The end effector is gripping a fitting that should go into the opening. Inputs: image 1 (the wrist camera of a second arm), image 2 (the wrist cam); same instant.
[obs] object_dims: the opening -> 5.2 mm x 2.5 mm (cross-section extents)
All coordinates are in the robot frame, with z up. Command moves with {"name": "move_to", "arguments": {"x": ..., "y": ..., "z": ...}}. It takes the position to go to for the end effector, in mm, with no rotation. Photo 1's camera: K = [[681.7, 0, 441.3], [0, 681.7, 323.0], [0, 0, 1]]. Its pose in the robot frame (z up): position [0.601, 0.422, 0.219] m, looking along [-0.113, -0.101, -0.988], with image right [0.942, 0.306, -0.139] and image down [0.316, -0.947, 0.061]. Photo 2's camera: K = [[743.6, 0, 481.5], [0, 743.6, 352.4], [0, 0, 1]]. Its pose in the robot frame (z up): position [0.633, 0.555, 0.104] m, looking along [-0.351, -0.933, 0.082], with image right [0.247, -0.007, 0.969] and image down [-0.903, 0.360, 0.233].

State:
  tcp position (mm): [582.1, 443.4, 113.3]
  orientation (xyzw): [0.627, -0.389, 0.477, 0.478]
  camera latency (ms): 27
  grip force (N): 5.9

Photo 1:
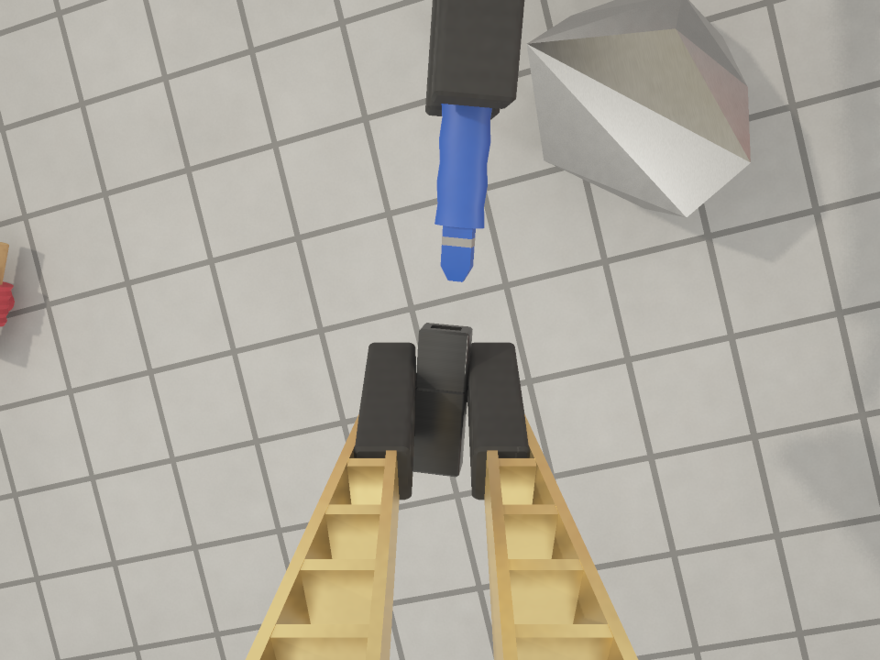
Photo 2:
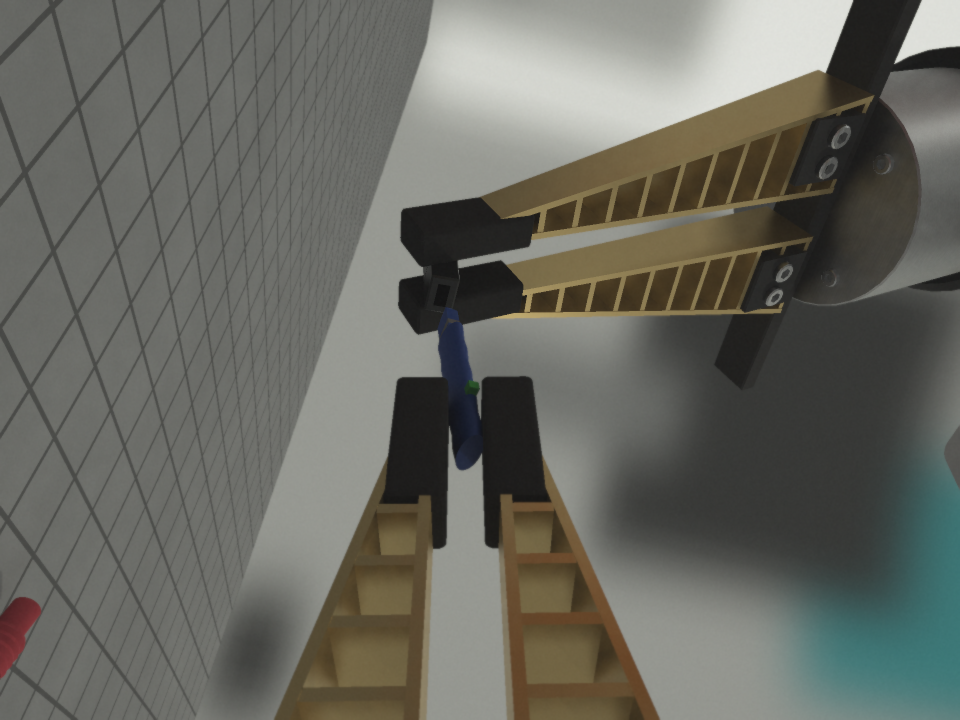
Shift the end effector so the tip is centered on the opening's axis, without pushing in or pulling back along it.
{"name": "move_to", "arguments": {"x": 581.0, "y": 443.2, "z": 112.9}}

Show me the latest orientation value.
[0.627, -0.389, 0.477, 0.478]
